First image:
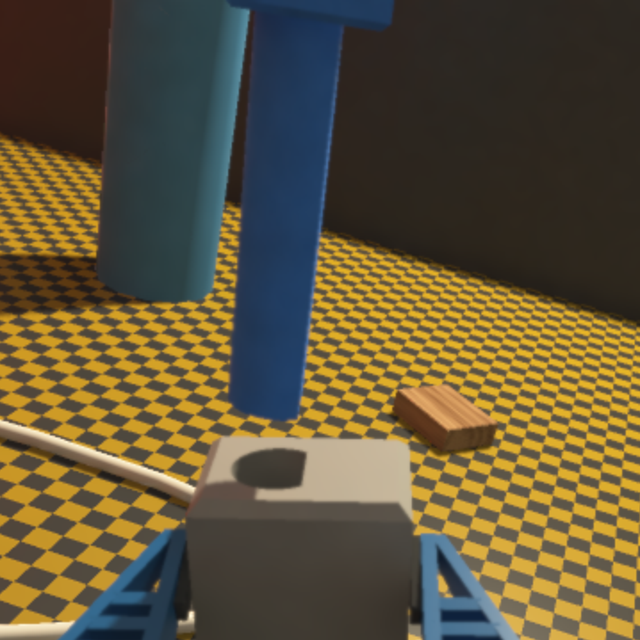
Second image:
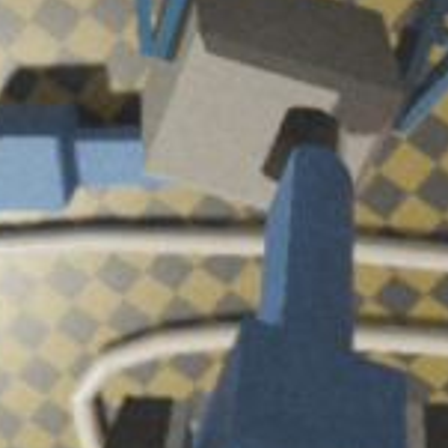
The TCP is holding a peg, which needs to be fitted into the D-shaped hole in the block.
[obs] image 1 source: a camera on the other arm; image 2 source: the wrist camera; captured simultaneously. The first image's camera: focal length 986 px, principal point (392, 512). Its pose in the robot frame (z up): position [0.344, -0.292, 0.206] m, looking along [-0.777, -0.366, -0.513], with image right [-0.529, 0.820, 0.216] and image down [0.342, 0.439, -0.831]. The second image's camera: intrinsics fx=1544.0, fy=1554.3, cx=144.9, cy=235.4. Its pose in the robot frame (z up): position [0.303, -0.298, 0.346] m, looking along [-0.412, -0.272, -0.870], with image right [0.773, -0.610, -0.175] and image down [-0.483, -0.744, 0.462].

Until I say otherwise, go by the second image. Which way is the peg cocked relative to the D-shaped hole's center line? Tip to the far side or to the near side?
far side
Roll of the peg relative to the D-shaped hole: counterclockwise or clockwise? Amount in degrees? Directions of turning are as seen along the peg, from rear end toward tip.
0°
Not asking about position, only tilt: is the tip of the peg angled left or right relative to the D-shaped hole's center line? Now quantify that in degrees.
right, 6°
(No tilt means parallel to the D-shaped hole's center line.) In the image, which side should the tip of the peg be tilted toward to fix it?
Left
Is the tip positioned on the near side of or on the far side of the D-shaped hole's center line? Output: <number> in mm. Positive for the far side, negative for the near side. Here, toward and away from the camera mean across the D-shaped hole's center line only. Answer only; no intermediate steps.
0.1
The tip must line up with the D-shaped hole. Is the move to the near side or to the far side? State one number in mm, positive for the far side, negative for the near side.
-0.1
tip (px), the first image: (274, 400)
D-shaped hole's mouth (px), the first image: (277, 468)
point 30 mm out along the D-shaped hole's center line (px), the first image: (270, 281)
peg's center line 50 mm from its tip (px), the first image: (308, 43)
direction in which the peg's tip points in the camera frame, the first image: [-0.15, 0.85, 0.51]
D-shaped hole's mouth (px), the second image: (299, 147)
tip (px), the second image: (306, 187)
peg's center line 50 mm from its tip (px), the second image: (295, 385)
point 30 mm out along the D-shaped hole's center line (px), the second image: (316, 258)
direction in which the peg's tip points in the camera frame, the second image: [0.12, -0.50, 0.86]
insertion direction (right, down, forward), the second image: [0.01, -0.56, 0.83]
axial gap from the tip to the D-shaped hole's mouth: 11.6 mm
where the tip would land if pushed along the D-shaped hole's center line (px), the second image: (300, 147)
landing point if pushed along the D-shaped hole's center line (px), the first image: (276, 468)
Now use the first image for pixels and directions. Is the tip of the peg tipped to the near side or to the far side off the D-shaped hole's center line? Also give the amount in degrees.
far side, 2°
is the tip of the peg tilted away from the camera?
yes
